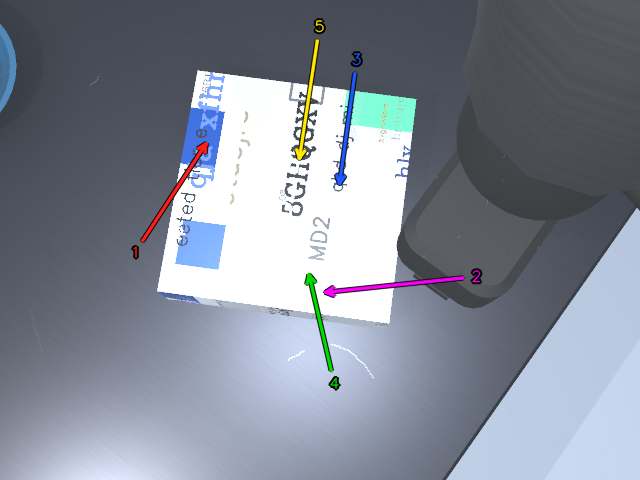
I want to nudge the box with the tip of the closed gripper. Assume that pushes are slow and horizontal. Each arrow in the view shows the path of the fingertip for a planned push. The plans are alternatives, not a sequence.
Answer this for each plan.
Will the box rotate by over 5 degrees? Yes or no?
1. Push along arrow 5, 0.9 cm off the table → No
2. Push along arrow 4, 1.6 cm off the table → No
